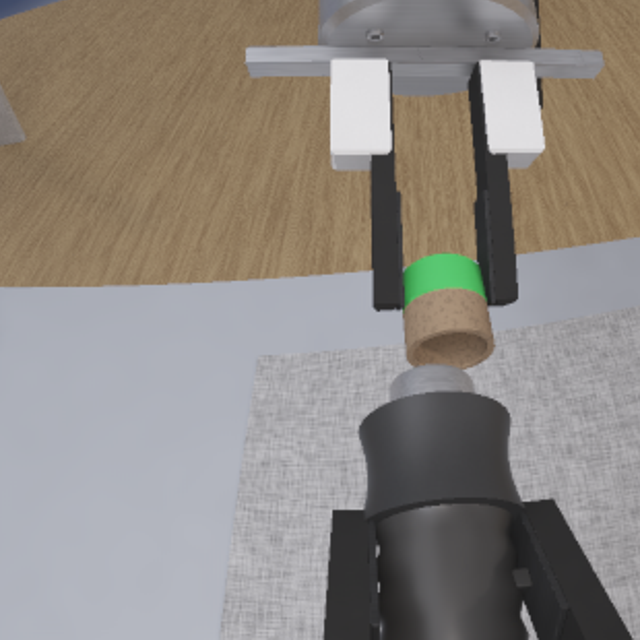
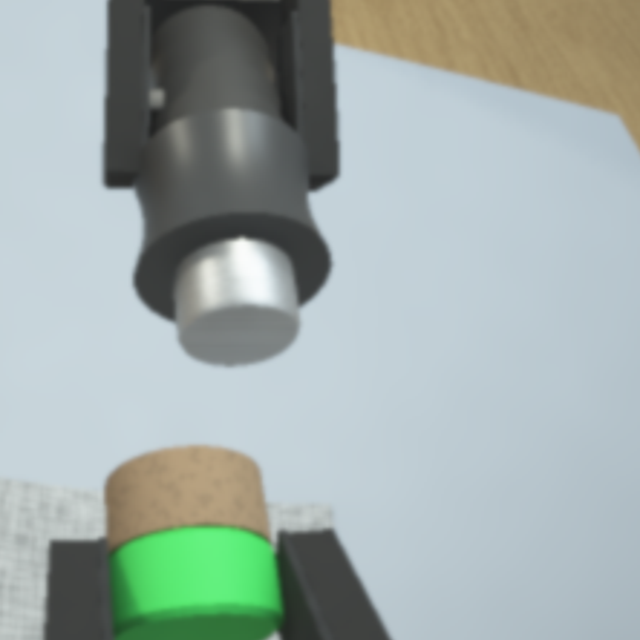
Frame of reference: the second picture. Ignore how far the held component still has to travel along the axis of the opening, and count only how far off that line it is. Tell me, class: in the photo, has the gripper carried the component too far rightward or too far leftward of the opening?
It has carried it too far rightward.

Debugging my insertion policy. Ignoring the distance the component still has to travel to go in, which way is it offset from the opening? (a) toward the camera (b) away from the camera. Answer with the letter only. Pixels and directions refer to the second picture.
a

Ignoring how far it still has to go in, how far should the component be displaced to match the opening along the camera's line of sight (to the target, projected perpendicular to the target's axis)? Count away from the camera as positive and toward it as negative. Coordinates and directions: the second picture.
+12 mm

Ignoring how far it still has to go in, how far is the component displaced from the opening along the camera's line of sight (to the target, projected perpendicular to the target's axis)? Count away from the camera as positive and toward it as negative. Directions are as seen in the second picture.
-12 mm

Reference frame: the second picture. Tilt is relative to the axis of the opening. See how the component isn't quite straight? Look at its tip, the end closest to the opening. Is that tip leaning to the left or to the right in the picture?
Left

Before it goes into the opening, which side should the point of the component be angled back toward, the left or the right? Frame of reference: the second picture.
It should be angled back toward the right.

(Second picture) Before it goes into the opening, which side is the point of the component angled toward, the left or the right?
It's angled toward the left.

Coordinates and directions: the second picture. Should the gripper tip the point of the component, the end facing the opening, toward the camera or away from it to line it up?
Toward the camera
